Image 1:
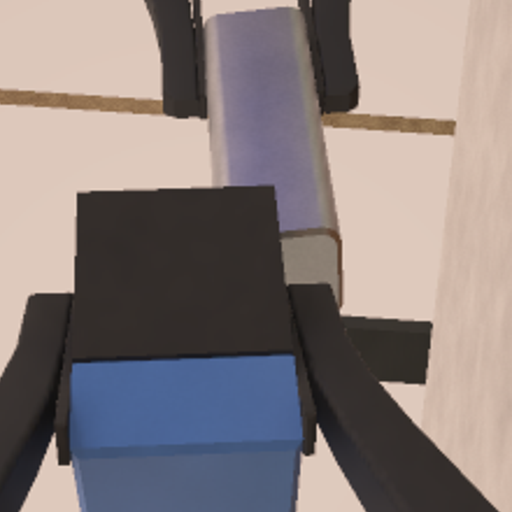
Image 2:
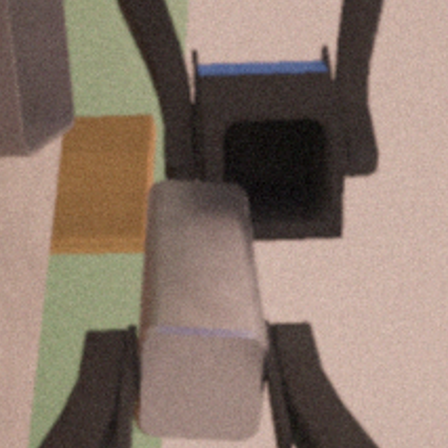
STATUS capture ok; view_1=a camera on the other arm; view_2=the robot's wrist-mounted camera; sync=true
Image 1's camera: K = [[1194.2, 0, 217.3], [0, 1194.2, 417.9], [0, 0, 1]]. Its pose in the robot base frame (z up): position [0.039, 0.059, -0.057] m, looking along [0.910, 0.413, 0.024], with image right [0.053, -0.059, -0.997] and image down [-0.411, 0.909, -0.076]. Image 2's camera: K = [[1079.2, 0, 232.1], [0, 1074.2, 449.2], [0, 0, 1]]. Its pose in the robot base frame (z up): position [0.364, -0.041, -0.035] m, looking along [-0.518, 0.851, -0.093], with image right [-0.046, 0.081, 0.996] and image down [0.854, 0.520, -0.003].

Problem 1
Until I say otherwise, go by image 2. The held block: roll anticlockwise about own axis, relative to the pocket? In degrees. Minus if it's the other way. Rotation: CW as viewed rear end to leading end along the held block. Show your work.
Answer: Across its leading end, its midline runs from [150, 225] to [239, 230]
Matched to the pocket, that would run from [150, 229] to [239, 226]
So it's rolled about 6° clockwise
Answer: -6
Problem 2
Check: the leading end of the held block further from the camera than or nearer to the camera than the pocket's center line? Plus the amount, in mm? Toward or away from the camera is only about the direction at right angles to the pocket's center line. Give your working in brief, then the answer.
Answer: Image 2: leading end at [195, 227], pocket at [275, 173]
Image 1: leading end at [282, 281], pocket at [178, 257]
Let g be the gap along the axis, d the offset away from image 2's camera, and s the offset to the right in image 2
s ≈ -17.0 mm
In image 2 it looks 5.1 mm out along the axis: 0.27 g + 0.95 d + 0.14 s = 5.1
In image 1 it looks -4.3 mm out along the axis: 0.72 g - 0.69 d + 0.1 s = -4.3
Solving: g = 3.1 mm, d = 7.0 mm
Answer: Further, 7.0 mm
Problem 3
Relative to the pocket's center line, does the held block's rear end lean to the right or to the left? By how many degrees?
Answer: Left, 1°
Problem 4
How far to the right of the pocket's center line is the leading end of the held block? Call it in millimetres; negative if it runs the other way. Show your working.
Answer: Leading end at [195, 227], pocket at [275, 173]
Gap along the axis ≈ 3.0 mm
Pushed straight in, it lands at [195, 222]
Its miss has a component of 86.8 px to the left
Scale that way ≈ 5.09 px/mm
Offset = 86.8 / 5.09 = 17.1 mm
Answer: -17.1
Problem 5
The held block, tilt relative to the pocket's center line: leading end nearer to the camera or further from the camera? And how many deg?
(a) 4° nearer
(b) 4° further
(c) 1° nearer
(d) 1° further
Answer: a
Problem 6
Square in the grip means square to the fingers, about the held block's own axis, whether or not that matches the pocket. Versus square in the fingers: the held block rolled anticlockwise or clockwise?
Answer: Clockwise
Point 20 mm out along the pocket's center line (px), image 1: [174, 165]
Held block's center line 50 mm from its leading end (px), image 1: [260, 93]
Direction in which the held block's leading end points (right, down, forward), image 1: [0.04, 0.76, -0.65]
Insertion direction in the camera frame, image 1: [0.05, 0.80, -0.59]
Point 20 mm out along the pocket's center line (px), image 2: [284, 203]
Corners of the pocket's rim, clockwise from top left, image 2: [221, 122], [328, 119], [325, 222], [224, 225]
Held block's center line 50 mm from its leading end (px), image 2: [199, 346]
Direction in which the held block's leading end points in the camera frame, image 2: [-0.04, -0.55, 0.83]
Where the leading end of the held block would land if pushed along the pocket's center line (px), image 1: [283, 296]
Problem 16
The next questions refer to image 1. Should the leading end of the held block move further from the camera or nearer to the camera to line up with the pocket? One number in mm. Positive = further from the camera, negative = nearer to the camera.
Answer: -10.3
